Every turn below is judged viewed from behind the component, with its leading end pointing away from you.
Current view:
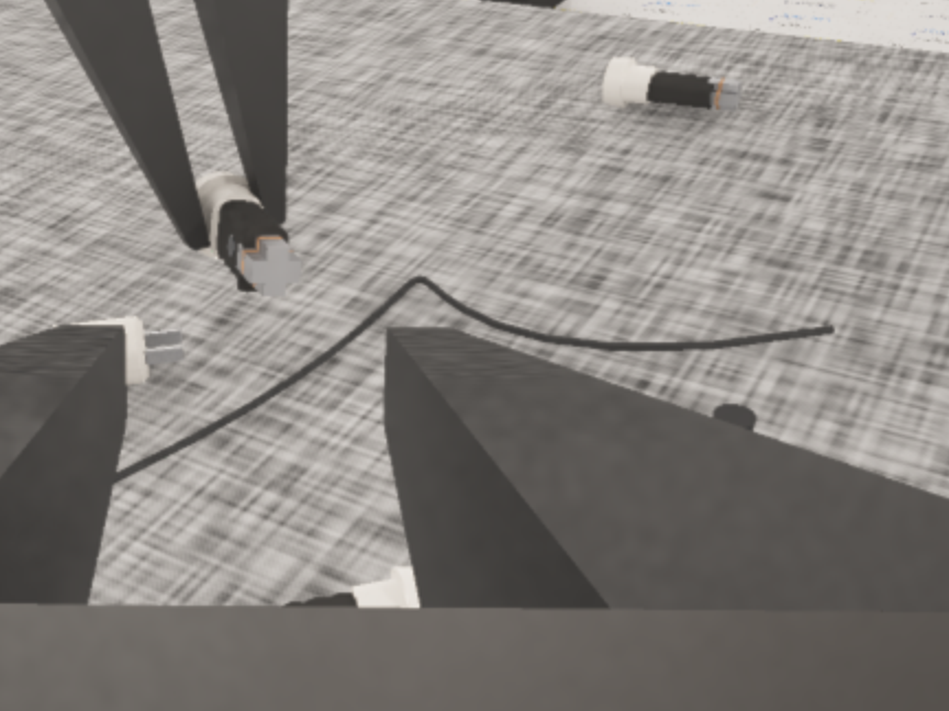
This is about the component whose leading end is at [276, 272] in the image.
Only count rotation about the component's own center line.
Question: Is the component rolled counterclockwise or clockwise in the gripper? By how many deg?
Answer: 18° counterclockwise
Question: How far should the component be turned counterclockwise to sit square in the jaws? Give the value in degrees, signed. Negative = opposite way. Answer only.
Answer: -18
